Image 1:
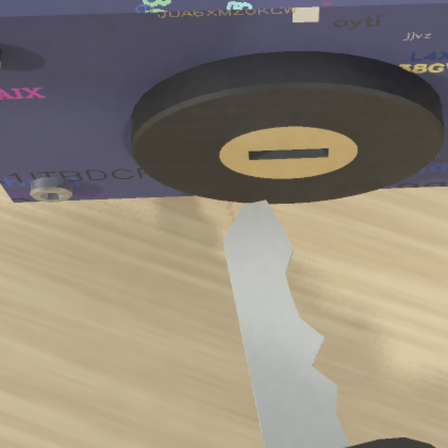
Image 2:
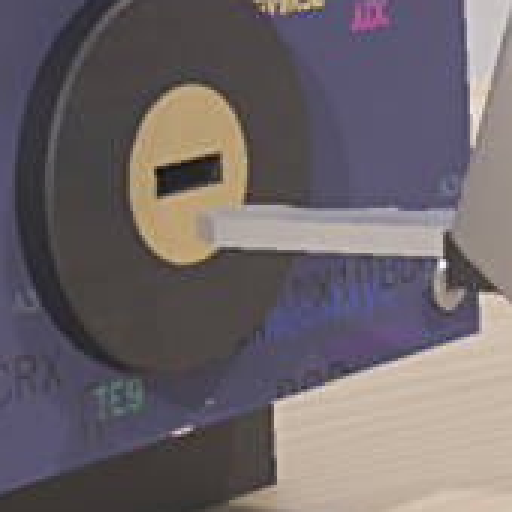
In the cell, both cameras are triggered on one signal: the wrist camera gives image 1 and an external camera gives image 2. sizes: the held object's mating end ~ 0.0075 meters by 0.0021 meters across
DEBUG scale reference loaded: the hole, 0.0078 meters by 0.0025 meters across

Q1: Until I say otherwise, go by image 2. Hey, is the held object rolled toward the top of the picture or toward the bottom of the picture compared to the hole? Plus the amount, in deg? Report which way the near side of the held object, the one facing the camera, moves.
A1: Up, 1°
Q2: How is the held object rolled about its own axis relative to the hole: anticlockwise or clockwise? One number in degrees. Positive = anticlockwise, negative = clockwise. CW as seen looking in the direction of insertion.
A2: -1
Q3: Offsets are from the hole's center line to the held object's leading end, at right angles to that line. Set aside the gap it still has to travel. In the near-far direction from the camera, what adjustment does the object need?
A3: Move it farther from the camera.
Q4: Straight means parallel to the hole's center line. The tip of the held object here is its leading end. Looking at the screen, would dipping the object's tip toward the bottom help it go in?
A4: No
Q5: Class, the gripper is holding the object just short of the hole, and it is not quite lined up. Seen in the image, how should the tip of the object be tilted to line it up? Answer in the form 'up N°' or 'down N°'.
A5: up 2°
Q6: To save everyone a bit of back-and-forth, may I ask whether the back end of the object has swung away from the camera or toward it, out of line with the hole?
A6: Away
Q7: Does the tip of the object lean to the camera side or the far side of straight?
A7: It leans to the camera side, by 11°.
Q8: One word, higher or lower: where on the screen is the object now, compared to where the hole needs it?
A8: lower
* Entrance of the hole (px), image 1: (288, 153)
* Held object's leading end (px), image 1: (254, 205)
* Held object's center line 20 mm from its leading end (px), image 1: (301, 417)
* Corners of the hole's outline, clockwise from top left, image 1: (248, 150), (329, 147), (328, 157), (248, 160)
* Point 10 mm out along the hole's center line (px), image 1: (292, 255)
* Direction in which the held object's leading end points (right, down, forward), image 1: [-0.23, -0.86, 0.45]
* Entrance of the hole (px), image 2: (188, 174)
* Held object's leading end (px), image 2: (203, 221)
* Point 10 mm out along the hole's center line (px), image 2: (292, 182)
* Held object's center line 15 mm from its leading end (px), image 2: (384, 229)
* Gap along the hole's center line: 4.2 mm
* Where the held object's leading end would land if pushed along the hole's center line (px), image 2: (160, 218)
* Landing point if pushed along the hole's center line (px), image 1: (253, 165)
